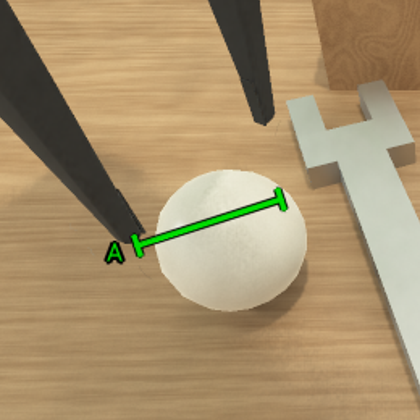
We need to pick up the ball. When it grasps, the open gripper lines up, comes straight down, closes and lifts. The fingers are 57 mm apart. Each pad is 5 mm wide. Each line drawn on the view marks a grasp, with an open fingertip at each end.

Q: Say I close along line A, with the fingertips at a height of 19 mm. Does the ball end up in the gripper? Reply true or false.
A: false
